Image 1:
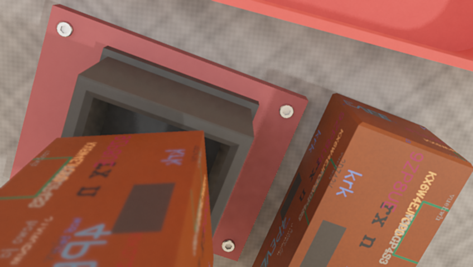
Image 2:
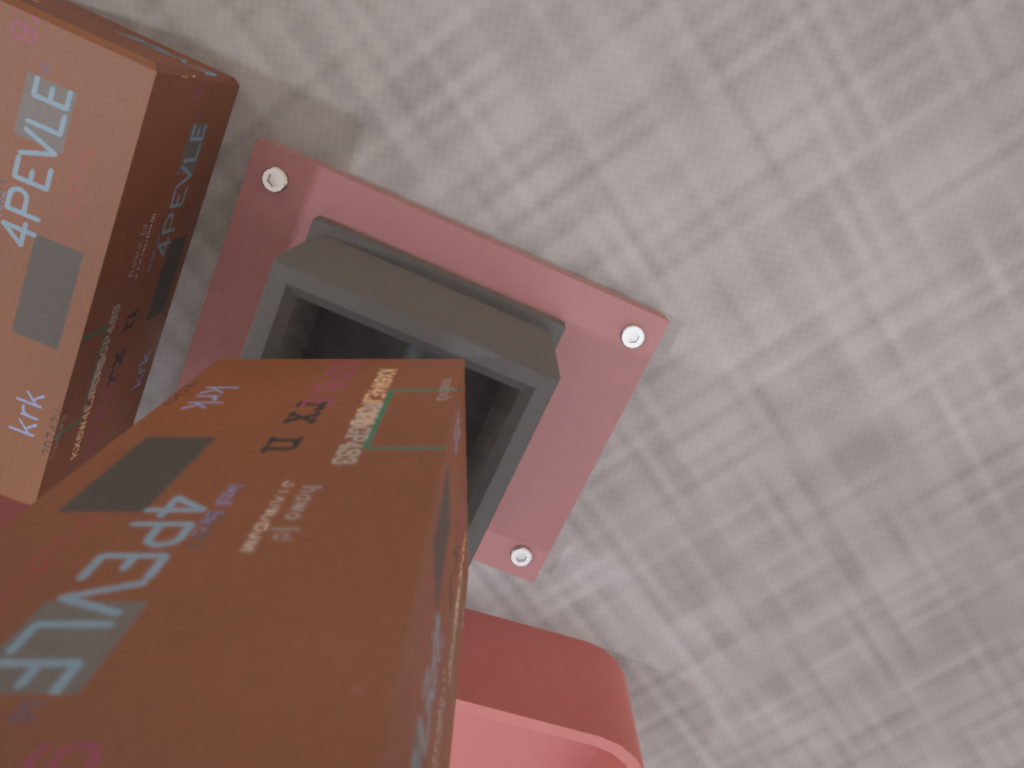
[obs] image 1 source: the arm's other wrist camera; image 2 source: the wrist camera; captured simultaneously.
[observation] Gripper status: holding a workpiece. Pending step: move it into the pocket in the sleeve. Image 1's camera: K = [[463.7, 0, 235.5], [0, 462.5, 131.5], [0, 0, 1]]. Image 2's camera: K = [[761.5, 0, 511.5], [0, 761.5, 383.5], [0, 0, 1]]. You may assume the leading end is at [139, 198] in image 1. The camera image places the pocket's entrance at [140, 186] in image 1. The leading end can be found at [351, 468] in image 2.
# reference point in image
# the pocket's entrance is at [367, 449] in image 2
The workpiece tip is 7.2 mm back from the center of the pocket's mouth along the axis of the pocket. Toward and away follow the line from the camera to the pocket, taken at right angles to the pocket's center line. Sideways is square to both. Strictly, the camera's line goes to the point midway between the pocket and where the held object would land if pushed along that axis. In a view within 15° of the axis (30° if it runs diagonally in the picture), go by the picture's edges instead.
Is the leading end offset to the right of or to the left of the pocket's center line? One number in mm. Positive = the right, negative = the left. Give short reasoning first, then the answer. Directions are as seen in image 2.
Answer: Leading end at [351, 468], pocket at [367, 449]
Gap along the axis ≈ 7.2 mm
Pushed straight in, it lands at [360, 449]
Its miss has a component of 6.7 px to the left
Scale that way ≈ 6.37 px/mm
Offset = 6.7 / 6.37 = 1.1 mm
Final answer: -1.1

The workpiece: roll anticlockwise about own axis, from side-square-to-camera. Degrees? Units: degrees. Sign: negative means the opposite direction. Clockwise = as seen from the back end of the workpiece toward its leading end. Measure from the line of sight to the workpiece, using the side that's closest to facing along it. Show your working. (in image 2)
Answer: Across its leading end, its midline runs from [241, 468] to [460, 468]
Square to the camera, that would run from [247, 422] to [449, 512]
So it's rolled about 27° anticlockwise
Final answer: 27

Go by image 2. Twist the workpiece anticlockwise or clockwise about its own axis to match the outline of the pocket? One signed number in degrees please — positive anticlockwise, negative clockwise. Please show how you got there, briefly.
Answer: Across its leading end, its midline runs from [241, 468] to [460, 468]
Matched to the pocket, that would run from [246, 427] to [452, 507]
So it's rolled about 24° anticlockwise
Final answer: -24

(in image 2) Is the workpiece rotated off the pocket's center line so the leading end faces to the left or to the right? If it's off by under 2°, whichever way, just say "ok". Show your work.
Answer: Leading end at [351, 468]
50 mm back along its center line: [235, 709]
If it were straight, that would be at [235, 709]
The difference has a component of 0.0 px to the left
At about 11.63 px/mm, that's 0.0 / 11.63 = 0.0 mm
Its back end leans asin(0.0 / 50) = 0° that way
Final answer: ok

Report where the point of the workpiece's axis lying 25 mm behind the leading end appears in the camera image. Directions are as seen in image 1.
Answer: [114, 255]

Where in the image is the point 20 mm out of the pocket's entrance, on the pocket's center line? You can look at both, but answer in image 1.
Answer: [123, 224]

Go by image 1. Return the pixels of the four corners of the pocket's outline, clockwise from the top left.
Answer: [91, 98], [230, 148], [184, 263], [55, 222]

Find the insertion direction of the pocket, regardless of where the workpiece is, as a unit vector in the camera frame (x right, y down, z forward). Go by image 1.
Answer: [0.00, -0.32, 0.95]

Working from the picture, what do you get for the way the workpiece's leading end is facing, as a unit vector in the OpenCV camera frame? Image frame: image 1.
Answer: [0.00, -0.32, 0.95]

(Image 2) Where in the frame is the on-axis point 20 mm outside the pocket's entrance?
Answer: [340, 509]

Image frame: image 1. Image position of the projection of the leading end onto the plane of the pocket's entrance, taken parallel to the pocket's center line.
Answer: [144, 186]

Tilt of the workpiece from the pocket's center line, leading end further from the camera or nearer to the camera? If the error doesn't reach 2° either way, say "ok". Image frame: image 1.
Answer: ok
